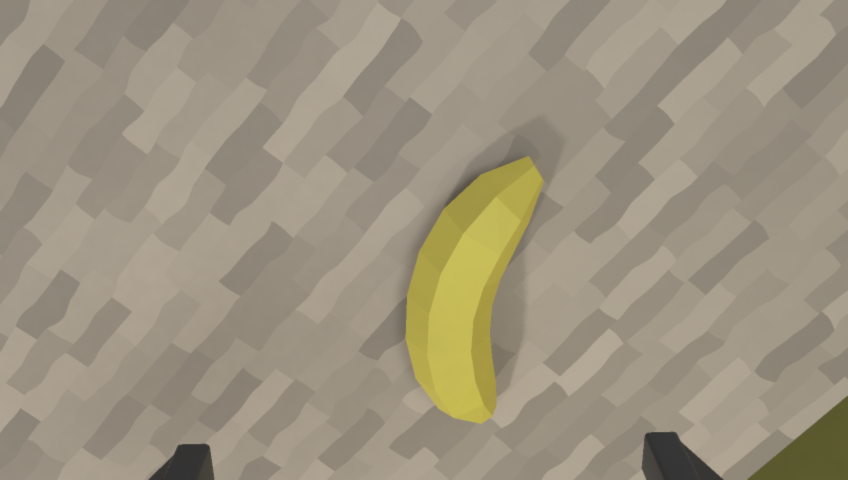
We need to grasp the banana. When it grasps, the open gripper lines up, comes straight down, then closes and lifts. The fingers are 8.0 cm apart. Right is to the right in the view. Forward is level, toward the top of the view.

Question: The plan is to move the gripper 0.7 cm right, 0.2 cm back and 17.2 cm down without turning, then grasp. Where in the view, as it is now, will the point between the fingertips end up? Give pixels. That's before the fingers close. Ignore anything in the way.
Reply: (439, 183)

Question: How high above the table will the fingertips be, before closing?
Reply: 1.2 cm

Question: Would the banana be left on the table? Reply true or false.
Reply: true
